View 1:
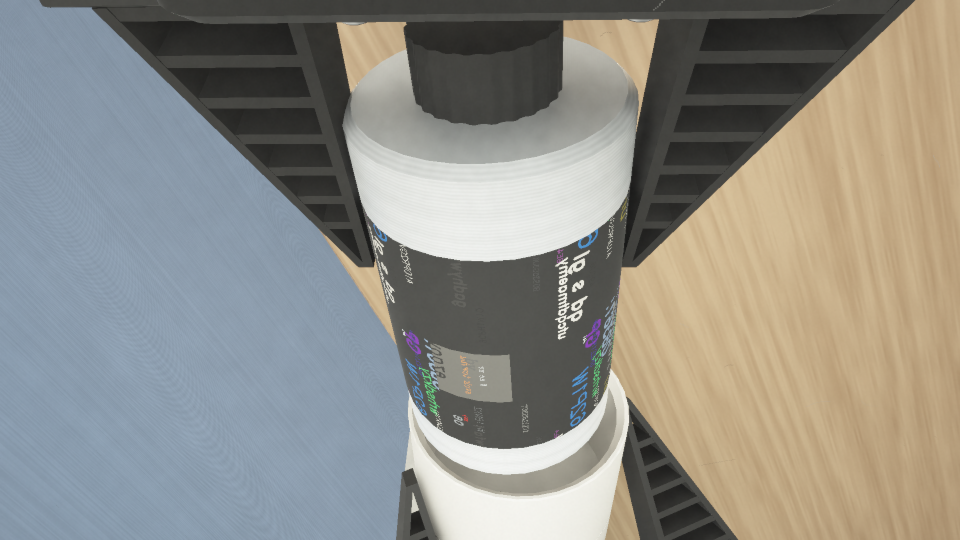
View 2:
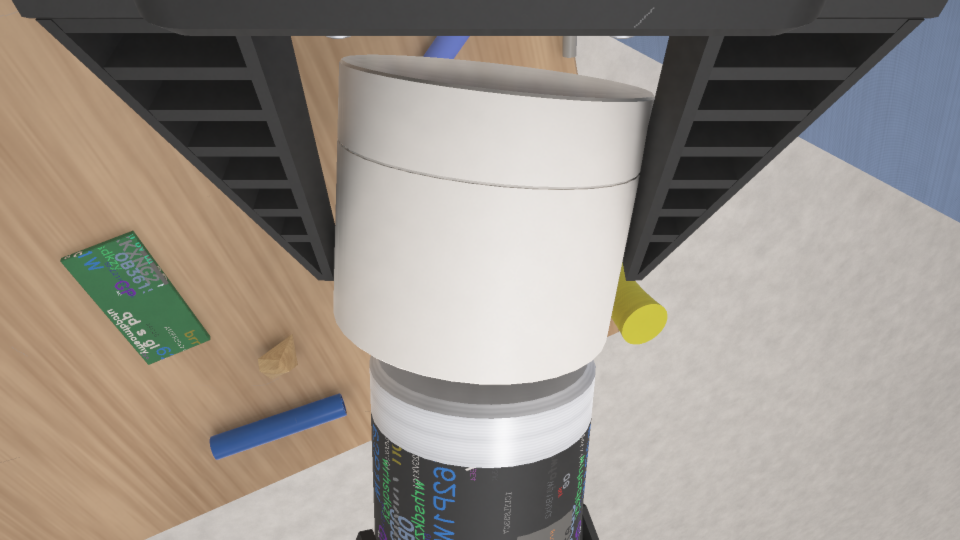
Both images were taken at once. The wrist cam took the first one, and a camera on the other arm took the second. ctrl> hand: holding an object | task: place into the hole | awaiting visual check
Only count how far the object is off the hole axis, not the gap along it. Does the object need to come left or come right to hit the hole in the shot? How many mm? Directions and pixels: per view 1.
Right, 3 mm
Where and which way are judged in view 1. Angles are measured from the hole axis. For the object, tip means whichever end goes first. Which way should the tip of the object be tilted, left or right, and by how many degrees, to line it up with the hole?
Left, 3 degrees
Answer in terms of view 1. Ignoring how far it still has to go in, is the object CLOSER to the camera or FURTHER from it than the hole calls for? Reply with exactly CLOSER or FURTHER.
CLOSER
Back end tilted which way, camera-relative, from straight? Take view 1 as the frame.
Toward the camera.
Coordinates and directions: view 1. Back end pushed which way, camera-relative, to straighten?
Away from the camera.
